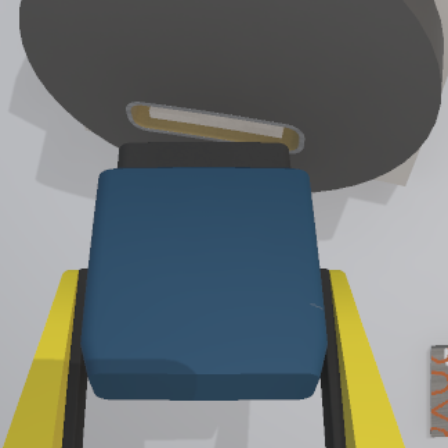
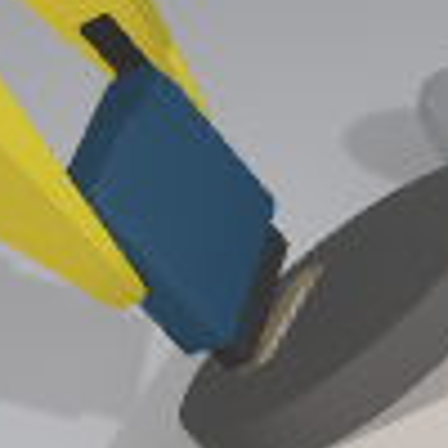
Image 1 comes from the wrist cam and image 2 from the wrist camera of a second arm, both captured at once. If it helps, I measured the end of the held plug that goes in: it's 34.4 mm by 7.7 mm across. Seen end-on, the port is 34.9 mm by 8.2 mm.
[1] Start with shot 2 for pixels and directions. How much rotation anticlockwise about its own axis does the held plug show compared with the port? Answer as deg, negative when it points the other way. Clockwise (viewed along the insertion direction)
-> -3
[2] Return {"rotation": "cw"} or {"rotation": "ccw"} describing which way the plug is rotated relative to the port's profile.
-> {"rotation": "cw"}
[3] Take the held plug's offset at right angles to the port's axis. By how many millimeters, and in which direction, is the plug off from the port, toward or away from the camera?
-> 3.1 mm away from the camera
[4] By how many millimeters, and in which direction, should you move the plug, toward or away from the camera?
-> 3.1 mm toward the camera
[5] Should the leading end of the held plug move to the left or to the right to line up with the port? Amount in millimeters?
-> 2.1 mm right
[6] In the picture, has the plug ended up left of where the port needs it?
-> Yes
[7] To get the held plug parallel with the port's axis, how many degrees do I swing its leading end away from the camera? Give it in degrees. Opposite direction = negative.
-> -17
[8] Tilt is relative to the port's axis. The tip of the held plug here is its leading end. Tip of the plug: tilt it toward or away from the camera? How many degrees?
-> Toward, 17°
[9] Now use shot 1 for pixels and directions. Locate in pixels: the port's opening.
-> [213, 127]
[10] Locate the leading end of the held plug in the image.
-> [204, 153]
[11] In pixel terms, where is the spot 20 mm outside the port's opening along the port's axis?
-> [189, 212]
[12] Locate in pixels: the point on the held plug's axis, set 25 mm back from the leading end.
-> [204, 256]
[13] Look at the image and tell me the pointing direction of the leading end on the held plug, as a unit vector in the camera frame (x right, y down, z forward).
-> [0.00, -0.89, 0.46]
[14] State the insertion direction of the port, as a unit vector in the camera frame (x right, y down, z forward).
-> [0.24, -0.93, 0.28]
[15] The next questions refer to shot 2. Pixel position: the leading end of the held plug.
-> [258, 303]
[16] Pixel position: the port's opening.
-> [283, 316]
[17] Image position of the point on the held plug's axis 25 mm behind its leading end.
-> [184, 221]
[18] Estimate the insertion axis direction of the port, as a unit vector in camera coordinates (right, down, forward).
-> [0.64, 0.74, 0.19]
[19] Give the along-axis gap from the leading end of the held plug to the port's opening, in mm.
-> 4.6
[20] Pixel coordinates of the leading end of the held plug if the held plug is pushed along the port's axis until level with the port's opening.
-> [272, 320]
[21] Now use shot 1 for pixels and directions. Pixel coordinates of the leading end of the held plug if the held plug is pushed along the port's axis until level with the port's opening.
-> [209, 135]
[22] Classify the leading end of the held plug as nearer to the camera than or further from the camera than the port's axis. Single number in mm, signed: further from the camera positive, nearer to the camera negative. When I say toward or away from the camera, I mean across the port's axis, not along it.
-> 3.7
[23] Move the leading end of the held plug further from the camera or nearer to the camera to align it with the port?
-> Nearer
